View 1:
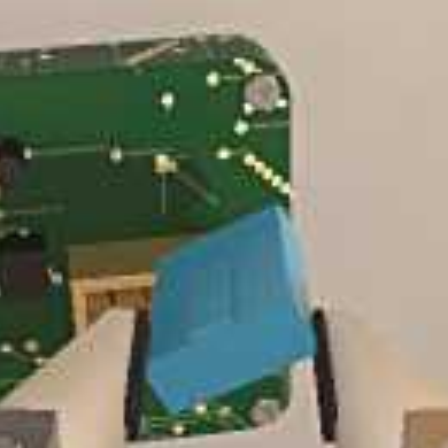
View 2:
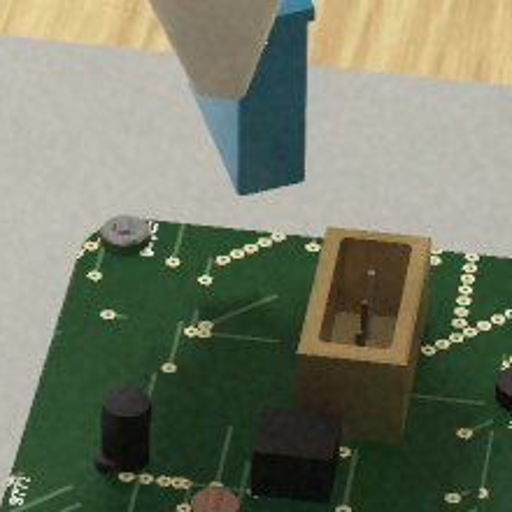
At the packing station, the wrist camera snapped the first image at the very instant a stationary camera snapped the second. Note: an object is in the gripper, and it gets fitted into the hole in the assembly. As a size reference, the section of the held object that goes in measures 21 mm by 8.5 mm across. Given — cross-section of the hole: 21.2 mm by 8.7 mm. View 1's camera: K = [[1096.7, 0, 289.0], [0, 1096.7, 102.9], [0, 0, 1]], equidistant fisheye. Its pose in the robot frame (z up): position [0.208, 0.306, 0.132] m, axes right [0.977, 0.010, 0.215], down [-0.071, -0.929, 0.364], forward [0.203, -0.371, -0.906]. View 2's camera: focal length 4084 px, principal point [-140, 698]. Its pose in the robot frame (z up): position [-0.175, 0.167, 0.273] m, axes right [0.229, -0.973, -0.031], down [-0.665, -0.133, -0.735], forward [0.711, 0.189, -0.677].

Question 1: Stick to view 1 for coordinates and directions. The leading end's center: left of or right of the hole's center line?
Right
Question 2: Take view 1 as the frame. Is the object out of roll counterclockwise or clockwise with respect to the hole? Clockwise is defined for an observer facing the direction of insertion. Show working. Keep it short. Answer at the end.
Across its leading end, its midline runs from [169, 279] to [291, 223]
Matched to the hole, that would run from [161, 253] to [298, 250]
So it's rolled about 26° counterclockwise
=> Counterclockwise
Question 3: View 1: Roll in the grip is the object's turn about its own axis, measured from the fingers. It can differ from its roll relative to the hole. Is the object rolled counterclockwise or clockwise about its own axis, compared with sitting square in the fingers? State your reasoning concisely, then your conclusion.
Across its leading end, its midline runs from [169, 279] to [291, 223]
Square in the fingers, that would run from [160, 251] to [298, 251]
So it's rolled about 28° counterclockwise
=> Counterclockwise
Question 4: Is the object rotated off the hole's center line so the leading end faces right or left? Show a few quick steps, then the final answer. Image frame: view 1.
Leading end at [229, 251]
20 mm back along its center line: [230, 323]
If it were straight, that would be at [254, 322]
The difference has a component of 24.0 px left
At about 7.32 px/mm, that's 24.0 / 7.32 = 3.3 mm
Its tail end leans asin(3.3 / 20) = 9° that way, so its leading end points right
=> Right
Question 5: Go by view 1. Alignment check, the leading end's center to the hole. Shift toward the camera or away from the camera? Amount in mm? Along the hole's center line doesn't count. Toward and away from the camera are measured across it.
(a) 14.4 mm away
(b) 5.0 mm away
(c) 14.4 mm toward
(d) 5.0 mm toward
a
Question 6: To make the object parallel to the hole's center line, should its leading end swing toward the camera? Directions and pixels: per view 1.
Yes
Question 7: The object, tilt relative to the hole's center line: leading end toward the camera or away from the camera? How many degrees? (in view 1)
Away, 2 degrees
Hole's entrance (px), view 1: [149, 307]
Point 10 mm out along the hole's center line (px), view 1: [155, 340]
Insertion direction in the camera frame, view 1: [-0.22, -0.36, 0.91]
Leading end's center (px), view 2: [245, 131]
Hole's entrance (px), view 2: [365, 292]
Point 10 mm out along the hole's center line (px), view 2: [370, 224]
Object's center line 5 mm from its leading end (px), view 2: [246, 101]
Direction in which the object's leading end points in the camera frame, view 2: [0.07, 0.61, 0.79]
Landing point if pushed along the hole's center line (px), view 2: [242, 219]
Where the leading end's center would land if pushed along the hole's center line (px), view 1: [216, 213]
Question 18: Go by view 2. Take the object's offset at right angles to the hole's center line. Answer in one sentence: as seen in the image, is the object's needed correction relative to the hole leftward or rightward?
Its needed correction is rightward.
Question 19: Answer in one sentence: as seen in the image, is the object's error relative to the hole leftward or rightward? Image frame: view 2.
Its error is leftward.
